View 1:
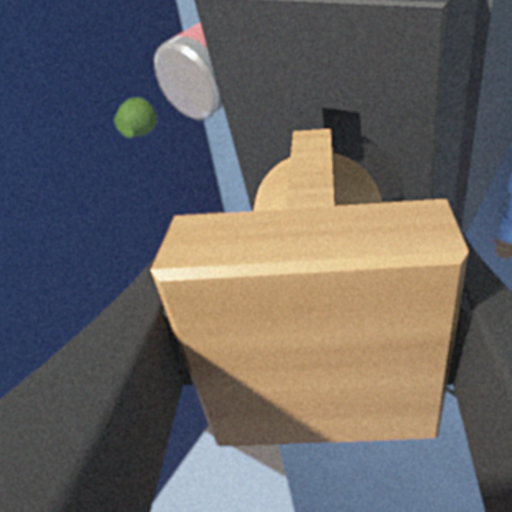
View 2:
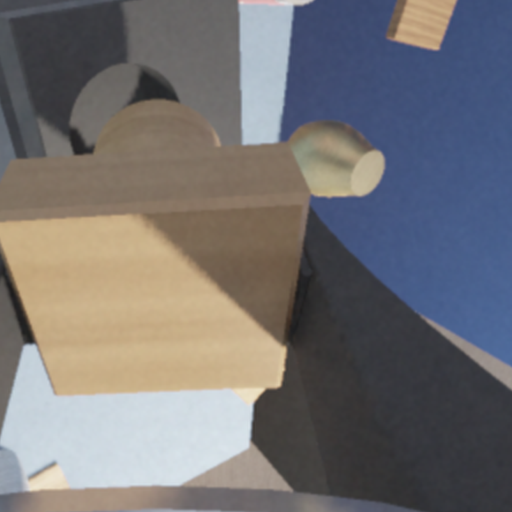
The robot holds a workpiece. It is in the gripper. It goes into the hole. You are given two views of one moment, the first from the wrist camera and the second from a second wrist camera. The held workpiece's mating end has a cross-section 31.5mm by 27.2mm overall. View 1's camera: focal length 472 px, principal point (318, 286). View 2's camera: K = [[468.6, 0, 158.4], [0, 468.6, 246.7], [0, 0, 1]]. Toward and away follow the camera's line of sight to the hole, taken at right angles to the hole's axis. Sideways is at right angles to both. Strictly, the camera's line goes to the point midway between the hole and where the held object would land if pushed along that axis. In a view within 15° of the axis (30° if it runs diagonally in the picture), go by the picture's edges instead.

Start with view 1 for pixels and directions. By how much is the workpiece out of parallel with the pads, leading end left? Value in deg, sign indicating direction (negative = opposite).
0

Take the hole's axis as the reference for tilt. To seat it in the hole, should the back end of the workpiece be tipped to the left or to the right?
left

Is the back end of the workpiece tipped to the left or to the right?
right

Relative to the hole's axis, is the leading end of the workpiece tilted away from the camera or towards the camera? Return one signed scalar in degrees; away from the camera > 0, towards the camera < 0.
24

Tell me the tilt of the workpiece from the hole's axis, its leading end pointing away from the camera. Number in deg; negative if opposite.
24

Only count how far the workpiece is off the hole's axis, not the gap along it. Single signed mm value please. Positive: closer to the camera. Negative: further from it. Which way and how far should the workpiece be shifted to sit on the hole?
-3

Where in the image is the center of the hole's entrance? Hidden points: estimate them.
(346, 185)

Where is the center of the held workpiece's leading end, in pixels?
(318, 208)

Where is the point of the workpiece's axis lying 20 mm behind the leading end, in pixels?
(318, 263)

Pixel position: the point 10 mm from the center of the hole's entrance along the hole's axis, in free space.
(327, 209)

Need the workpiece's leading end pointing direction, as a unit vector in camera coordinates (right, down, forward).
[0.00, -0.64, 0.77]

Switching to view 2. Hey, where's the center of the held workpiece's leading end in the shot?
(158, 158)

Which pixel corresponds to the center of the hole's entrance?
(129, 129)

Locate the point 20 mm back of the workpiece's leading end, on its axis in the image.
(157, 212)

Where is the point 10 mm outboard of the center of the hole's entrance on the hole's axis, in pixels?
(148, 139)

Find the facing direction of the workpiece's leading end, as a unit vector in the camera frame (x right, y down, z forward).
[0.00, -0.64, 0.77]

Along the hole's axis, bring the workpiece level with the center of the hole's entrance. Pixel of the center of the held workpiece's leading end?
(130, 142)

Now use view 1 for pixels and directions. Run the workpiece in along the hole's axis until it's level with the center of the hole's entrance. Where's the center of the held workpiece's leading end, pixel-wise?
(347, 173)

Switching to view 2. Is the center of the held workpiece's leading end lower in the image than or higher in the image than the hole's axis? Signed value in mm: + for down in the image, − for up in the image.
3

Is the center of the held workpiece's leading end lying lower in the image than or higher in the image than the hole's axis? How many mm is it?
3 mm lower
